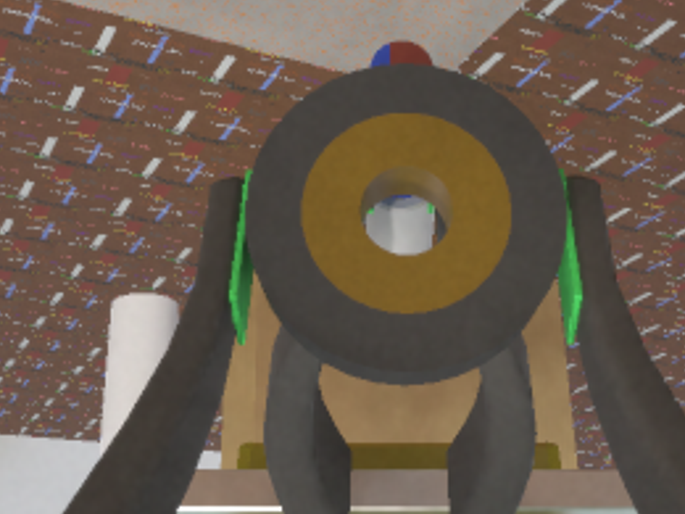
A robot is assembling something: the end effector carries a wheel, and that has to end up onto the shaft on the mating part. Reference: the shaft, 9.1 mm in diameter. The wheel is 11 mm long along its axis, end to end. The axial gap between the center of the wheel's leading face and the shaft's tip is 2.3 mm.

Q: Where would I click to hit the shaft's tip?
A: (401, 68)
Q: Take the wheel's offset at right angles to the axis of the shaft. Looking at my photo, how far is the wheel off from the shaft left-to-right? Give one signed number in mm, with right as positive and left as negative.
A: +1 mm
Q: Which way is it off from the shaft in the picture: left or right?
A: Right
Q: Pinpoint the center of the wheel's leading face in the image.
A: (403, 235)
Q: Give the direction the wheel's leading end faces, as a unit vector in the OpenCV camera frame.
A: [-0.02, 0.34, 0.94]
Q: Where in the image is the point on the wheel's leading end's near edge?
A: (401, 386)
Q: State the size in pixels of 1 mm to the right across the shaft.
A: 7.0
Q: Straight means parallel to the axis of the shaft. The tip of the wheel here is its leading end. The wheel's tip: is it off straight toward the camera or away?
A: Away, by 2°.
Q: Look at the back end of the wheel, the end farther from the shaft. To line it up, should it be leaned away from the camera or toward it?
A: Away
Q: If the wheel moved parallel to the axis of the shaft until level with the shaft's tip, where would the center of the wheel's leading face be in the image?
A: (403, 240)
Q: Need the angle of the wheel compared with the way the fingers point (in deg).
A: 66°
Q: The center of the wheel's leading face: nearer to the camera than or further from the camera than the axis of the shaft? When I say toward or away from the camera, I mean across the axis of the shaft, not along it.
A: nearer
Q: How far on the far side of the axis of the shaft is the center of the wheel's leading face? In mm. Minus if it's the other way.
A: -26
